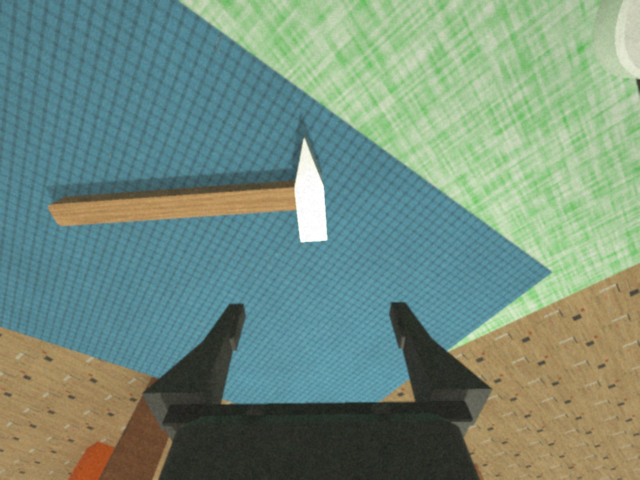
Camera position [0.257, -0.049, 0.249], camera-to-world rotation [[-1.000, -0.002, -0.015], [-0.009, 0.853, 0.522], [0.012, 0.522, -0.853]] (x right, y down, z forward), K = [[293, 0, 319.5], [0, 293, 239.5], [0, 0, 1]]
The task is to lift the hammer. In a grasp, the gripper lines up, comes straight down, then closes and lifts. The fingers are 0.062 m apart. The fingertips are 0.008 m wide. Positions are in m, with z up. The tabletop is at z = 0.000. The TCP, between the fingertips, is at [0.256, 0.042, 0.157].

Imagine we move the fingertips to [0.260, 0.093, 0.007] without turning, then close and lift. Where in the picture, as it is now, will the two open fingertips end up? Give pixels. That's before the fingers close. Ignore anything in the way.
[280, 234] and [345, 234]

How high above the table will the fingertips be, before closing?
0.007 m

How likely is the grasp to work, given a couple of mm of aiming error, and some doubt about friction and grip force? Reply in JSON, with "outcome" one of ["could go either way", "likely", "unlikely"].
{"outcome": "could go either way"}
